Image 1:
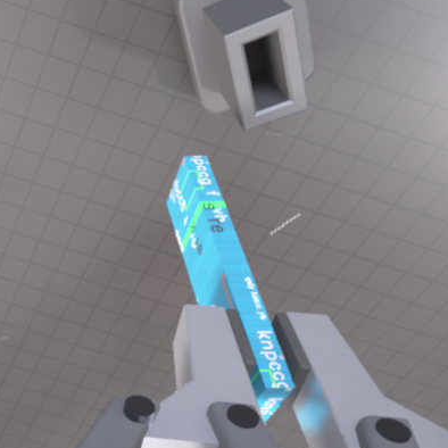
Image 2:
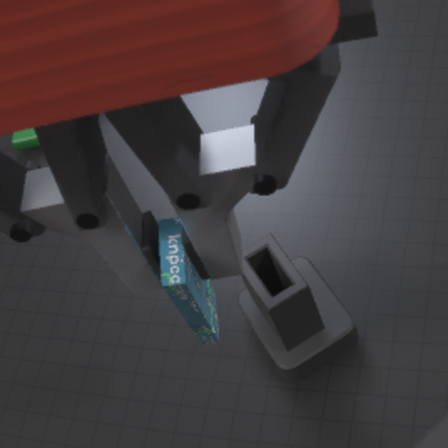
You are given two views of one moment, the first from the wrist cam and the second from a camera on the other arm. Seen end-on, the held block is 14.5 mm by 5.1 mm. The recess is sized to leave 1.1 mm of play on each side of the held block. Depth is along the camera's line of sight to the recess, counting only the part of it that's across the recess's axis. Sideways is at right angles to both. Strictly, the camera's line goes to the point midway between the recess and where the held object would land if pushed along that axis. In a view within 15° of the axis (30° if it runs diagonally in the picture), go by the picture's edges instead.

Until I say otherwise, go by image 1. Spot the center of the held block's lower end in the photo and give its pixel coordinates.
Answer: (185, 180)

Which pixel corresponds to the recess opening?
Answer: (267, 73)

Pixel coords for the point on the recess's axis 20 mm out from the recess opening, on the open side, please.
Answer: (293, 104)

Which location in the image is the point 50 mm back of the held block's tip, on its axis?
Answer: (248, 361)

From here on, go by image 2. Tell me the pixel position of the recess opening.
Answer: (269, 270)

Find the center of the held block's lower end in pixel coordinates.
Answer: (208, 318)

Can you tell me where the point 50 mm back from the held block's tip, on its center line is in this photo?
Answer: (179, 265)

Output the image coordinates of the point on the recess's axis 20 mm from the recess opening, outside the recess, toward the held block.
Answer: (253, 232)

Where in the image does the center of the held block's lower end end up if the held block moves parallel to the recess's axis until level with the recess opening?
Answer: (222, 340)

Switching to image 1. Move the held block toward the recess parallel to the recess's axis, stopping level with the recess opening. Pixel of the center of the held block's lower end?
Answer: (176, 156)

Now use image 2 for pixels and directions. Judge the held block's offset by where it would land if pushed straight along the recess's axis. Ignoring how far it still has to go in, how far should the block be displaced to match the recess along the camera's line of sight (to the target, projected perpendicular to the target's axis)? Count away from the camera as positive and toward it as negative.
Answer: +14.2 mm

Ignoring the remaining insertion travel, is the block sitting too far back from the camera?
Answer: No.

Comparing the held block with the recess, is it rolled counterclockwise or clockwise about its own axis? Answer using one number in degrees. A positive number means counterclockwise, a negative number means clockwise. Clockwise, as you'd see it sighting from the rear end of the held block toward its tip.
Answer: -26

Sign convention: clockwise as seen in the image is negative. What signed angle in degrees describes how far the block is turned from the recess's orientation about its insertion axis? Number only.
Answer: -26

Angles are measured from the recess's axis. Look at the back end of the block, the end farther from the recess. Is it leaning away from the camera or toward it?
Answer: Toward it

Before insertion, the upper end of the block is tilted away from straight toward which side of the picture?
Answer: Right

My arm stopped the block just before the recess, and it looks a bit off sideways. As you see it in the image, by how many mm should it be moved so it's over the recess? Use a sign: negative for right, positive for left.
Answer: -22.1 mm

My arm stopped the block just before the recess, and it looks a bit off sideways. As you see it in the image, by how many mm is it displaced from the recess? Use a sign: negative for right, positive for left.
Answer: +22.1 mm
